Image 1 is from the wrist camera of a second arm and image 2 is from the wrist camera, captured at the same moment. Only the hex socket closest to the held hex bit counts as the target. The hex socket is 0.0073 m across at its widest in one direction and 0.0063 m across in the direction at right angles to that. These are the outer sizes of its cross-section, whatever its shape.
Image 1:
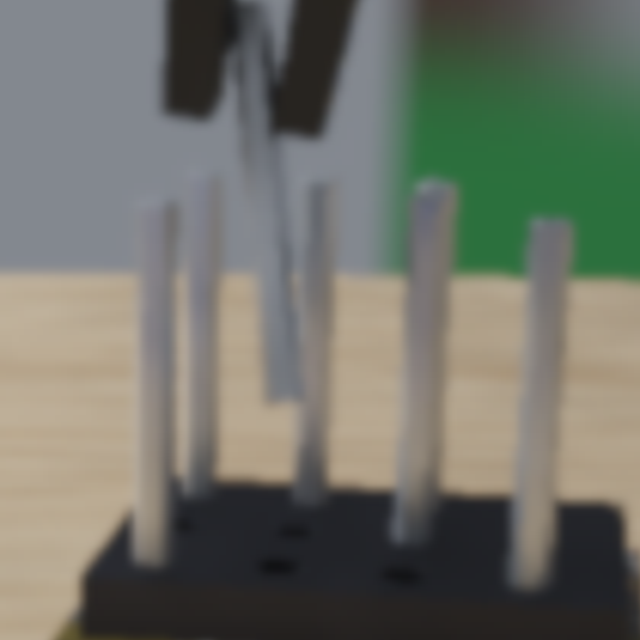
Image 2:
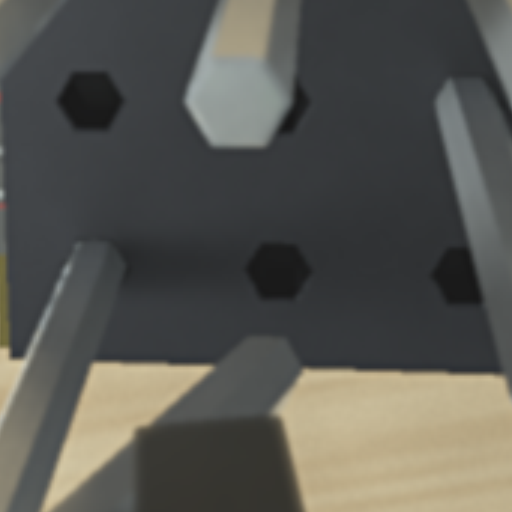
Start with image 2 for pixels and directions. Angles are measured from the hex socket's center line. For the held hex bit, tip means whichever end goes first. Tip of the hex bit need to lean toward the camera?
Yes

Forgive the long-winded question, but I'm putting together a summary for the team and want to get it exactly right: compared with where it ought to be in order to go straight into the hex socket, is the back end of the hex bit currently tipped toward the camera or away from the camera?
Toward

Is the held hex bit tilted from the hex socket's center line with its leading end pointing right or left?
Right

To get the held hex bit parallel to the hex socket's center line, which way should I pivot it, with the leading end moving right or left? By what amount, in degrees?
10.8° left

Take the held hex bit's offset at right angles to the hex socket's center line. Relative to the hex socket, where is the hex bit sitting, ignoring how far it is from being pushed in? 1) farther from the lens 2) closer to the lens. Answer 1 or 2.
2

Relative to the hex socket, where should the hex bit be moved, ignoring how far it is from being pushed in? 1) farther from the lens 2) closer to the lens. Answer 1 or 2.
1

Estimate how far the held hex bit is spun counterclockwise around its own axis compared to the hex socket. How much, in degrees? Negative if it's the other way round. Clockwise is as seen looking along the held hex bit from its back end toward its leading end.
1.9
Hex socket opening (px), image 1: (278, 566)
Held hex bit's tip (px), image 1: (284, 404)
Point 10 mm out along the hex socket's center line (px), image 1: (279, 506)
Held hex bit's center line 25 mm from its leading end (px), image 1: (270, 249)
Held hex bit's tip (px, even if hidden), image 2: (268, 369)
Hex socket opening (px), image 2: (278, 272)
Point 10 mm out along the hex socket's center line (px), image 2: (274, 316)
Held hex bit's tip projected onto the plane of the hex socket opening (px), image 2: (279, 246)
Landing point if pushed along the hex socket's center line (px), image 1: (281, 560)

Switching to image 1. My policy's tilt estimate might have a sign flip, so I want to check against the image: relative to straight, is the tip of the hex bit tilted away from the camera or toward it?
The tip is tilted toward the camera.
